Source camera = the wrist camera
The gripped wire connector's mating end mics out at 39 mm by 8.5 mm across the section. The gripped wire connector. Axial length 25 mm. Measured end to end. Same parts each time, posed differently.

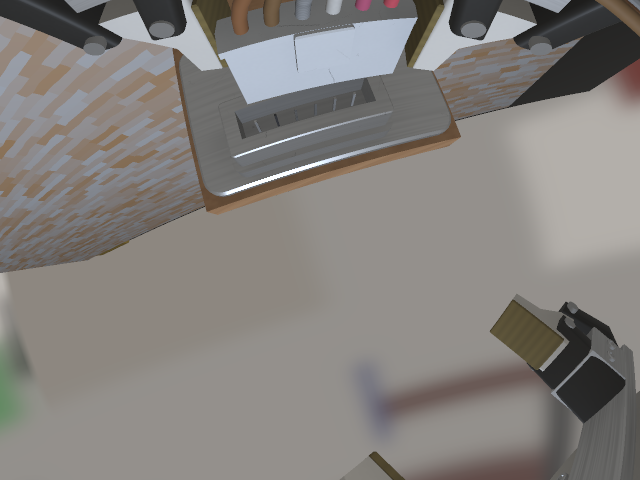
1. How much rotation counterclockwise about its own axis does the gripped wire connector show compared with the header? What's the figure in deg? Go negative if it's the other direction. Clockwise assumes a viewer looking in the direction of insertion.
-3

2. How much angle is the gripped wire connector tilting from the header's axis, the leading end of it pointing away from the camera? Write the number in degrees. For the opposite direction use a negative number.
0

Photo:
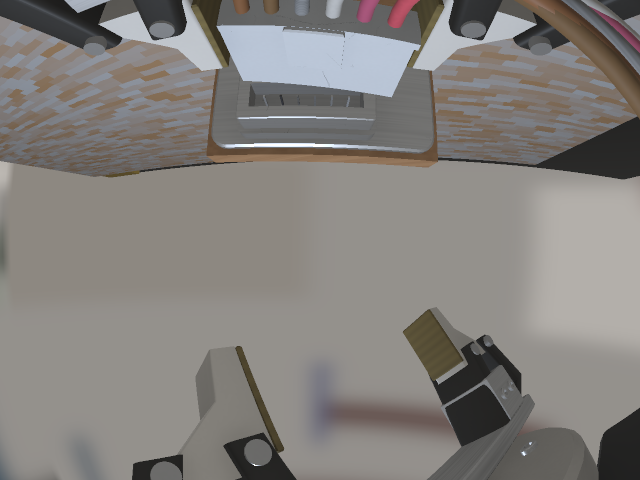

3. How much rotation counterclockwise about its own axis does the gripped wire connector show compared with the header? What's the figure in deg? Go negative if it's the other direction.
-7

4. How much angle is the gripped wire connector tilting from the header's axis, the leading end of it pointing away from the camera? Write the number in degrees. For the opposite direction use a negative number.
-2

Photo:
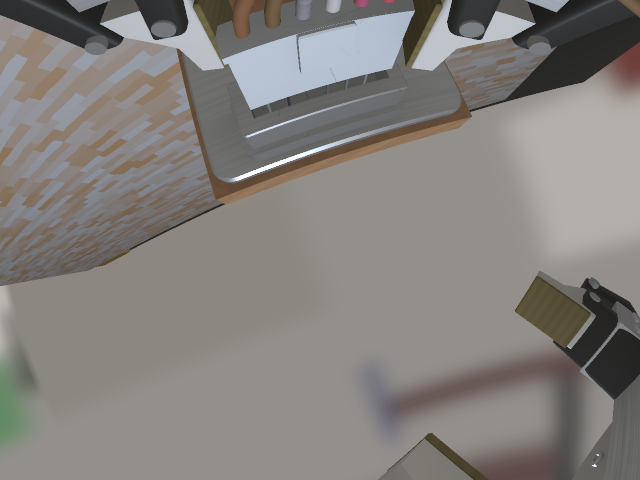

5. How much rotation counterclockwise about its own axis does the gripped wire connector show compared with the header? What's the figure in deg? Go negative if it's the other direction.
0

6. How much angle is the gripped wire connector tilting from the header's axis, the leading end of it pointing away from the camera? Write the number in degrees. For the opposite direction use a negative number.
-1

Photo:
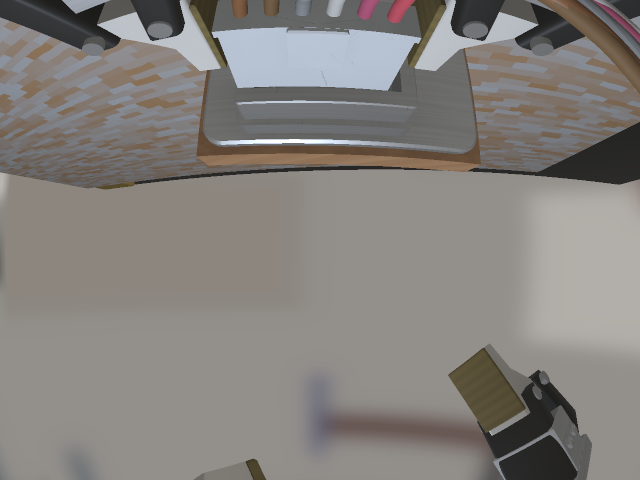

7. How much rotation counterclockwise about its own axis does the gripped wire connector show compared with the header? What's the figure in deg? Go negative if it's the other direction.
1

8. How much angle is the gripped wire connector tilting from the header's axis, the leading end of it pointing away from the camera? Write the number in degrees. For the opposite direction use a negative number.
0

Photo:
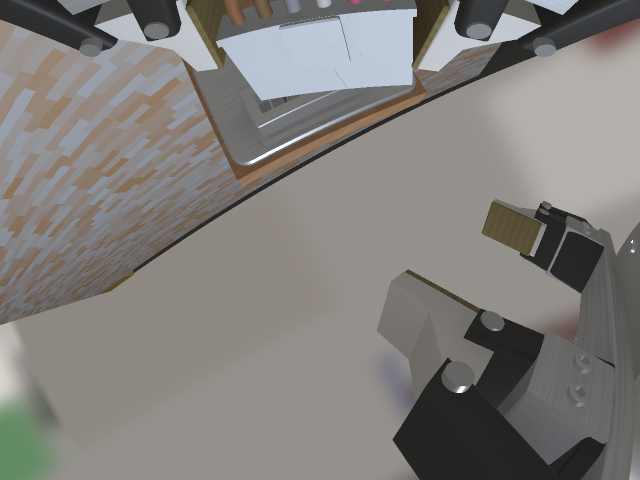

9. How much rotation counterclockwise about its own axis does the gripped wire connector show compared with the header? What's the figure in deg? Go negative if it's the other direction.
-27

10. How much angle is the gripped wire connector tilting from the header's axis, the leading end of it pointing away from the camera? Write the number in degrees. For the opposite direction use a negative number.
-9

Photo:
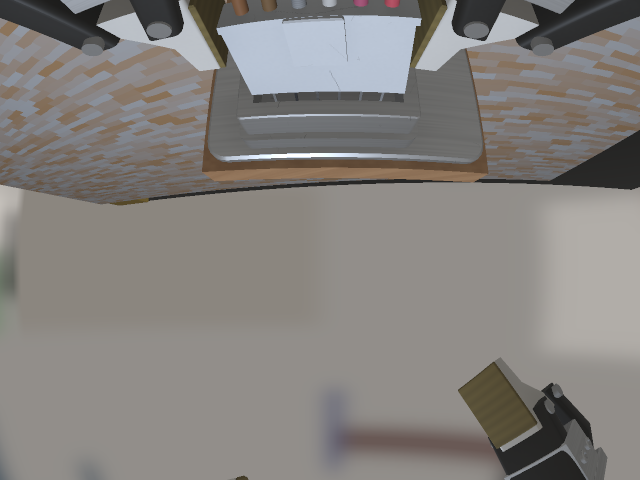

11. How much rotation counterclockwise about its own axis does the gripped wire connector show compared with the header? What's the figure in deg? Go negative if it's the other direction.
-3

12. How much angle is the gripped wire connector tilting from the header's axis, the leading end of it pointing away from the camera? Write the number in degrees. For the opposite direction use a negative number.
-8

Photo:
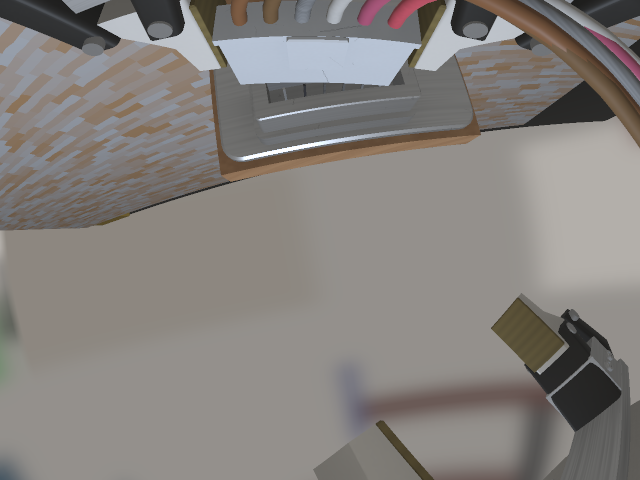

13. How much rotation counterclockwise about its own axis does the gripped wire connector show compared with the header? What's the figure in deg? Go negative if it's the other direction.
-11

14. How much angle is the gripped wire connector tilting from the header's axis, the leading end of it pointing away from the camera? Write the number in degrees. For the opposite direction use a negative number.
5

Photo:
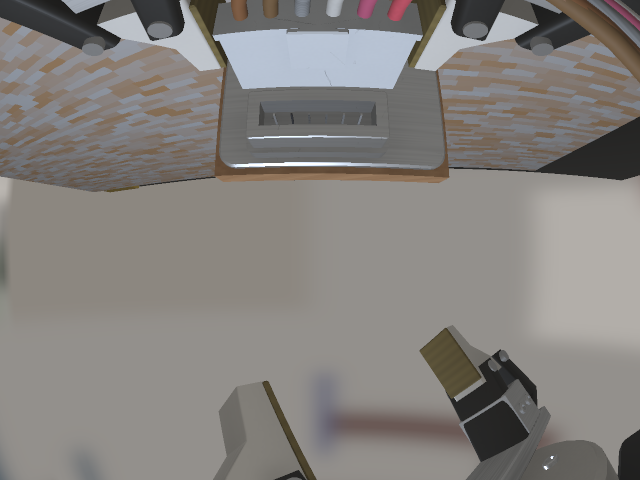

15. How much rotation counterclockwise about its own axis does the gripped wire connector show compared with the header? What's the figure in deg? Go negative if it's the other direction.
0

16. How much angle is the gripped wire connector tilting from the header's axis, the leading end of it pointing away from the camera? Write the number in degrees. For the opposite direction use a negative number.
0
